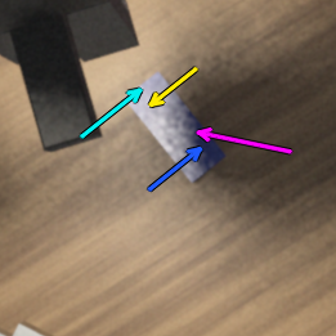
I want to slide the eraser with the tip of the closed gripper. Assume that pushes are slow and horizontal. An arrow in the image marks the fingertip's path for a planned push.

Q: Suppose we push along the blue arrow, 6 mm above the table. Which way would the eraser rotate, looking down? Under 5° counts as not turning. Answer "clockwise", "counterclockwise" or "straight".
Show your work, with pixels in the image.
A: The push goes from [149, 189] to [199, 149].
In the image, it goes mostly right.
The center of mass is at [175, 127].
The push's line passes below the center of mass.
Pushing right, below the center of mass, turns it counterclockwise.
Answer: counterclockwise
